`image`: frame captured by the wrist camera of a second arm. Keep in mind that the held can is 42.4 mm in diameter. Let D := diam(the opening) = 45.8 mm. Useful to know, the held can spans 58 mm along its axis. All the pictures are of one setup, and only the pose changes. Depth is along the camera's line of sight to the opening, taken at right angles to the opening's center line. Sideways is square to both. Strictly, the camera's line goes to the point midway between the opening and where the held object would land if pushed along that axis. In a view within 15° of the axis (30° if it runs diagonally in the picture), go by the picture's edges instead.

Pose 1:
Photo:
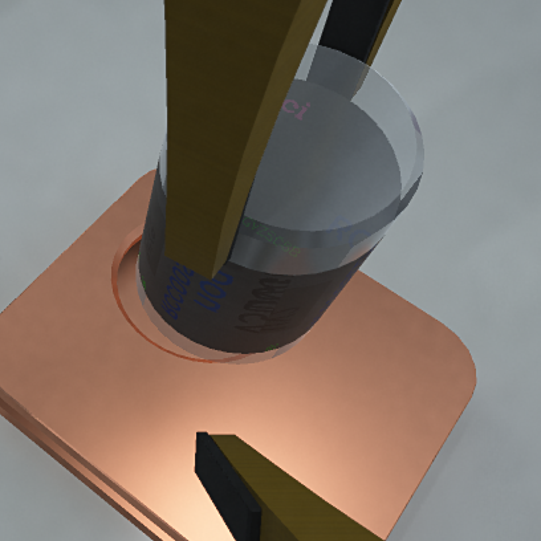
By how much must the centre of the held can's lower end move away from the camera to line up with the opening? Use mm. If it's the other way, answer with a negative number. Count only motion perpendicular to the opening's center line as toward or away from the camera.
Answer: 20

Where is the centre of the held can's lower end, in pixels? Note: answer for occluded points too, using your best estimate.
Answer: [226, 281]

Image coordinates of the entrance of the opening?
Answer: [199, 283]

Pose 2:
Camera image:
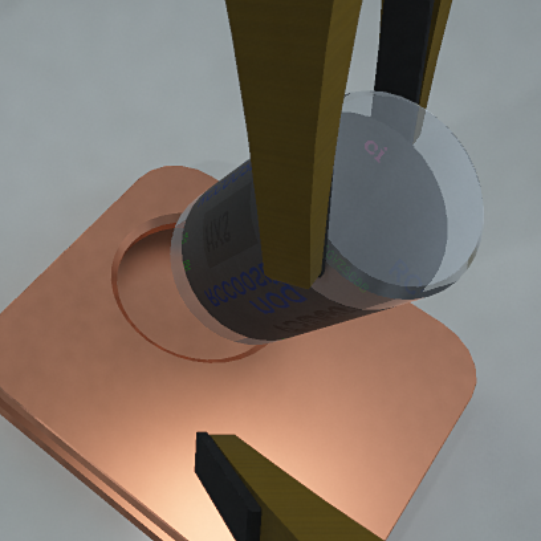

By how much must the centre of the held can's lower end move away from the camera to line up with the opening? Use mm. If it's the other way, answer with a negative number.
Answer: 1

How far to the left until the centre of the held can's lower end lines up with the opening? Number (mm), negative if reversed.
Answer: 8

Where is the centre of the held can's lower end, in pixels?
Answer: [242, 265]

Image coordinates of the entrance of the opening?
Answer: [199, 283]

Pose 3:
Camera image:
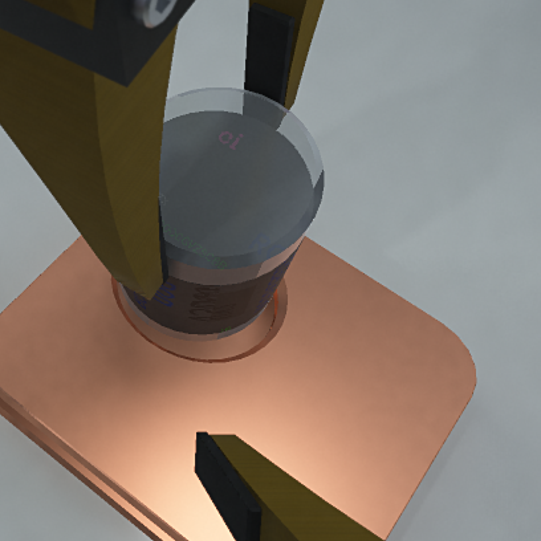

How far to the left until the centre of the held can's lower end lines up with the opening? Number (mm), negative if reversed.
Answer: -3

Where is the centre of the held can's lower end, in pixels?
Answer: [195, 269]

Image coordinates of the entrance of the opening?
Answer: [199, 283]

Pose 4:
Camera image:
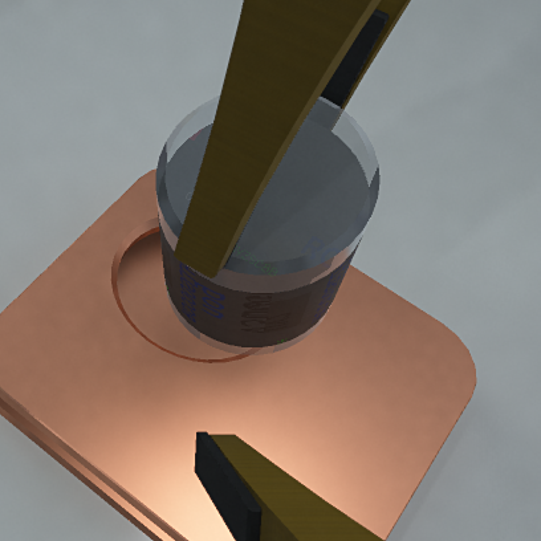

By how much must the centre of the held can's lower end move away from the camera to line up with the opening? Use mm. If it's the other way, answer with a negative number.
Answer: 2

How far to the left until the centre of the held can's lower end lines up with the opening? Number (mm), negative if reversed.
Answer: 11

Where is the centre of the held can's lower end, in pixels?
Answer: [247, 279]

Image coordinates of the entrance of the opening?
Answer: [199, 283]

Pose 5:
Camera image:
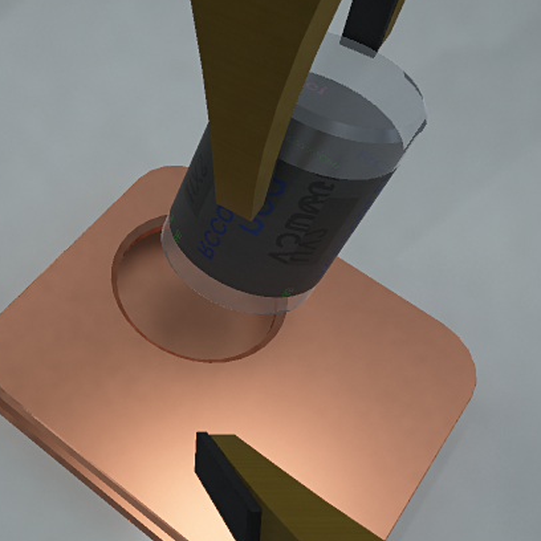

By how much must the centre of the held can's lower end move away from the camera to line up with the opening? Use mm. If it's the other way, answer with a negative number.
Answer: -4

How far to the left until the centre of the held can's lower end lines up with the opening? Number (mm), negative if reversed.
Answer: 6

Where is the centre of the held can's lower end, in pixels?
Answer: [234, 259]

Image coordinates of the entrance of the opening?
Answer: [199, 283]

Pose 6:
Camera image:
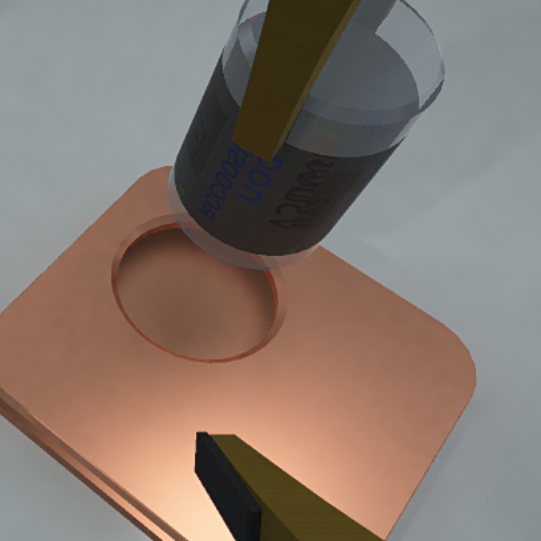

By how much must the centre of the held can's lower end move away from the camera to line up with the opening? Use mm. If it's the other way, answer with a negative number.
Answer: -13

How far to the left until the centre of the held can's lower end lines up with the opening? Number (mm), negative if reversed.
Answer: 2

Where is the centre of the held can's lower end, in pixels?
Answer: [244, 204]

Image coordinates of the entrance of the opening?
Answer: [199, 283]

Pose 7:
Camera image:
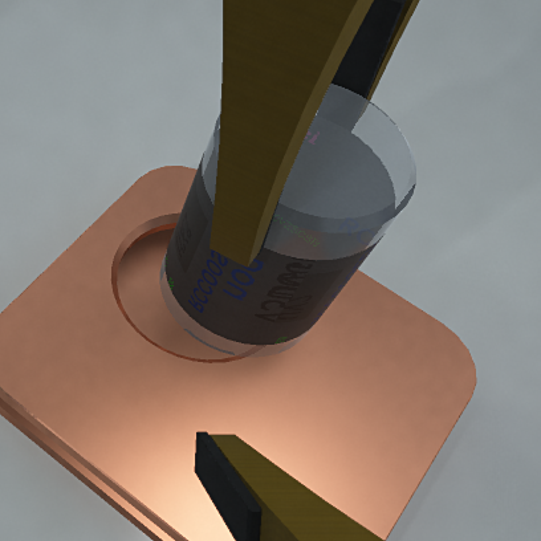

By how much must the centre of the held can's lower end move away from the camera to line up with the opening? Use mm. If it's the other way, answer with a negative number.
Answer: 2

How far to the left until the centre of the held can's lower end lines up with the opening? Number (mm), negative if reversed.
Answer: 10

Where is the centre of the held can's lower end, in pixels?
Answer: [236, 290]

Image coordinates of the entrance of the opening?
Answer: [199, 283]

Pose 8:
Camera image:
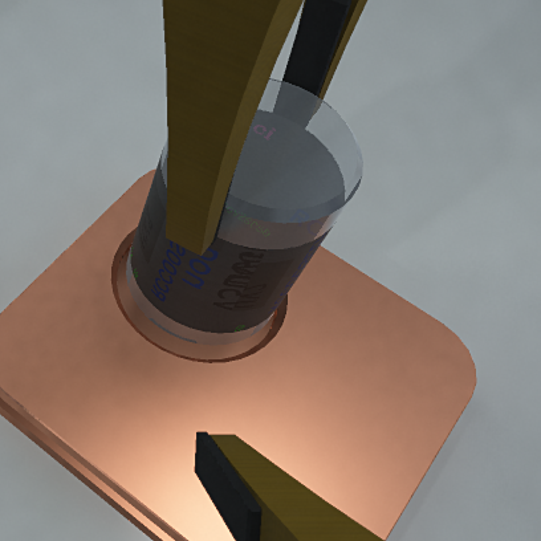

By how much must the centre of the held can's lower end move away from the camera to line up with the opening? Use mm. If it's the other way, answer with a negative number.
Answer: 0

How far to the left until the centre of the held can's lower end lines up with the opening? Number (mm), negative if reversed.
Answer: 0

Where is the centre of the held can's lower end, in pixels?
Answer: [200, 281]

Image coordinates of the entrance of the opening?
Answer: [199, 283]
